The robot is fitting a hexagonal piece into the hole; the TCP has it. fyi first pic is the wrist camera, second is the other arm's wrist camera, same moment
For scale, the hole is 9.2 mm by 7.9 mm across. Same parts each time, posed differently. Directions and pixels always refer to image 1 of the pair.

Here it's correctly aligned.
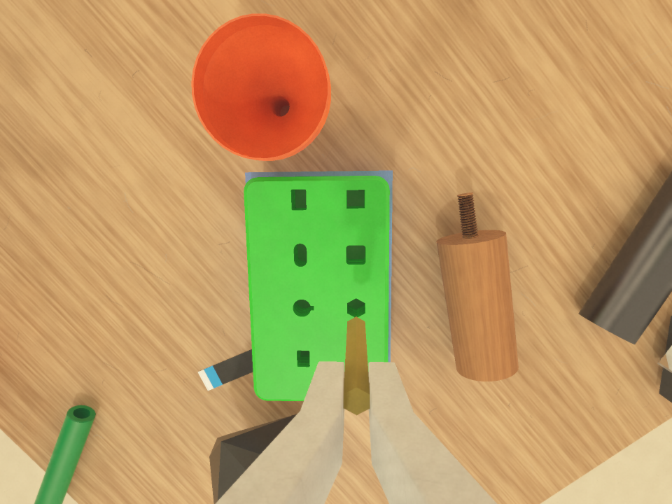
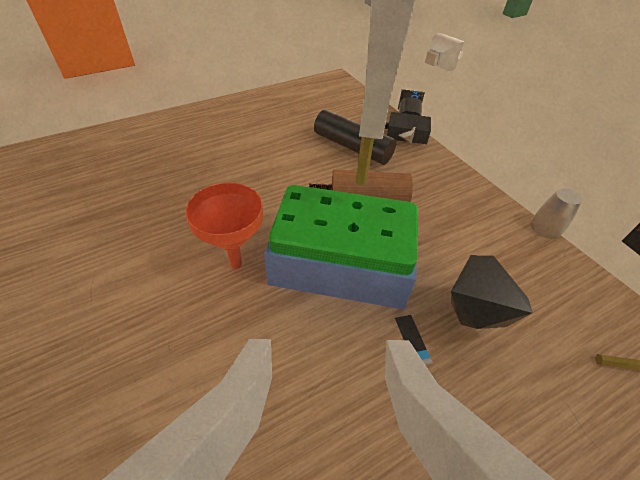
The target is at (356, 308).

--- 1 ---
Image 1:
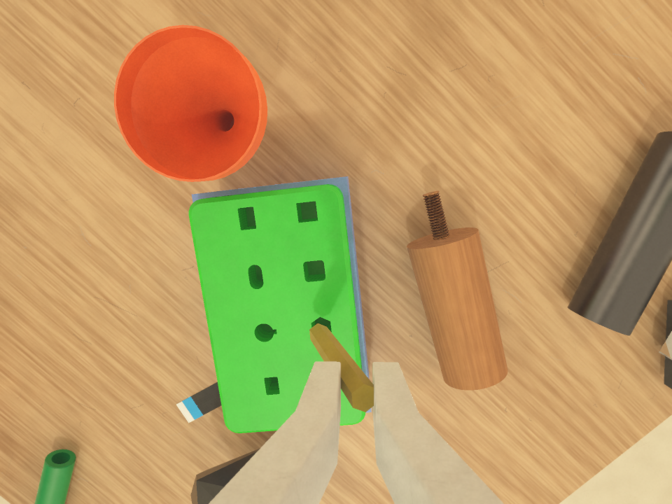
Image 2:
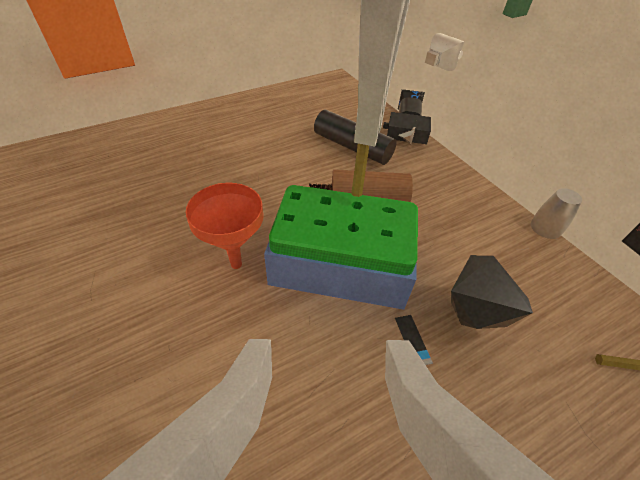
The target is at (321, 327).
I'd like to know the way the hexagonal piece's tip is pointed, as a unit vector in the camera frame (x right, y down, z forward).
[-0.26, -0.13, 0.96]

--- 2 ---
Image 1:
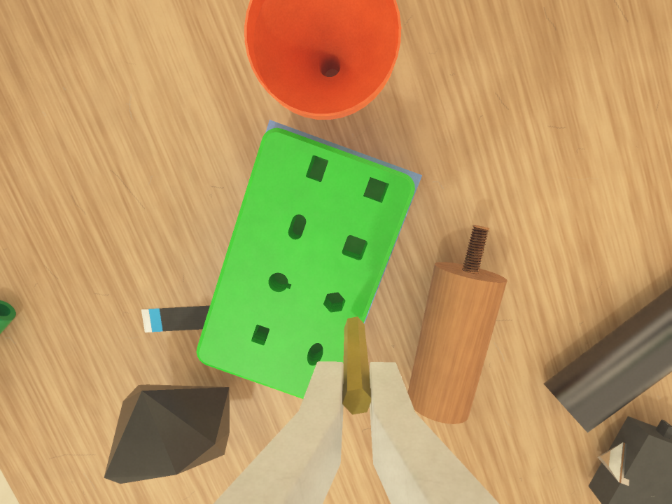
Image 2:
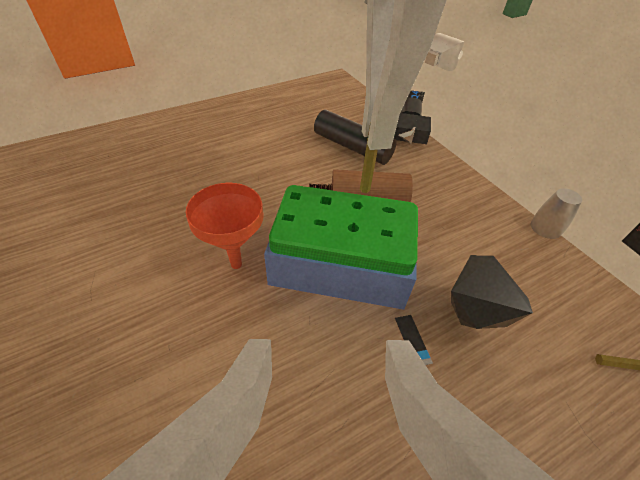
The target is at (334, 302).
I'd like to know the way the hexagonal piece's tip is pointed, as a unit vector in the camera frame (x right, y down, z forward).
[0.03, -0.19, 0.98]

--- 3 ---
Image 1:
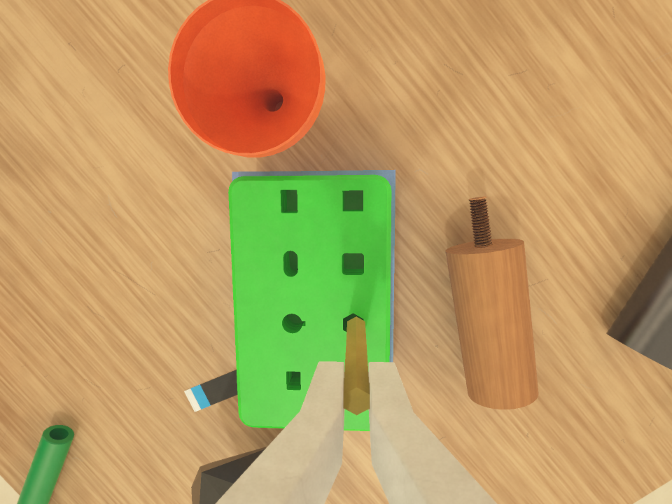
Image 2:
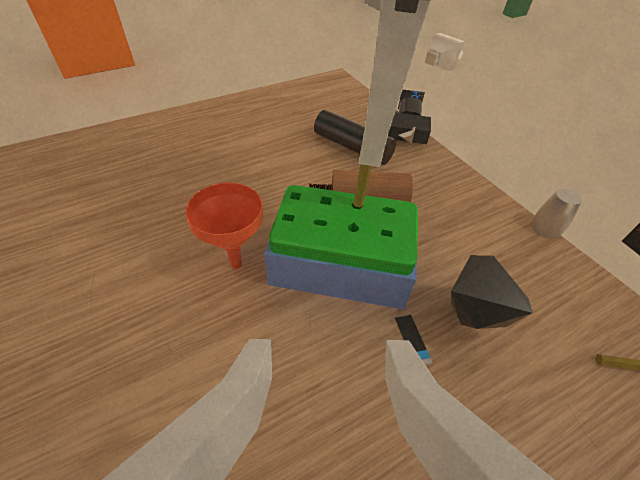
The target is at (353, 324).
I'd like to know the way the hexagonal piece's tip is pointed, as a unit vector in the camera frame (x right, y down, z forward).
[0.05, -0.18, 0.98]

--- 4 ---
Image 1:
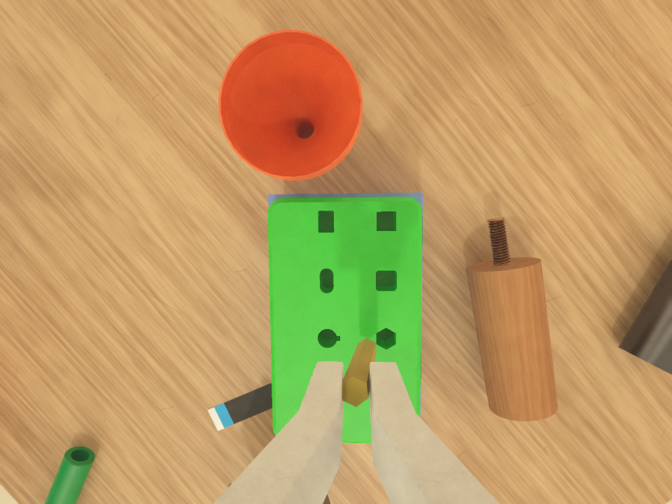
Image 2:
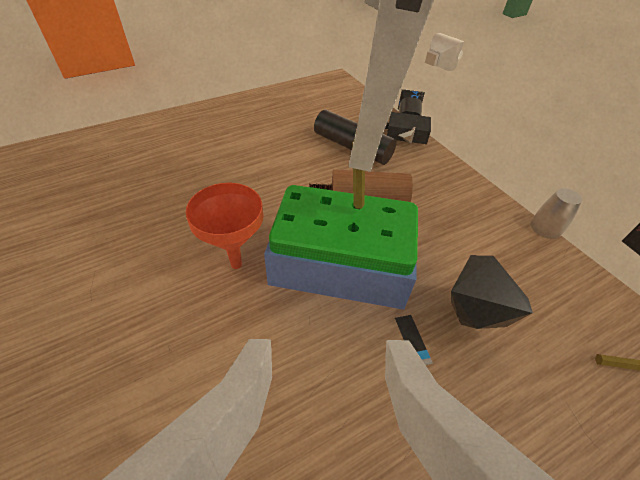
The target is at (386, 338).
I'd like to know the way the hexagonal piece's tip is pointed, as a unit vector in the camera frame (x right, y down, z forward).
[0.13, 0.02, 0.99]
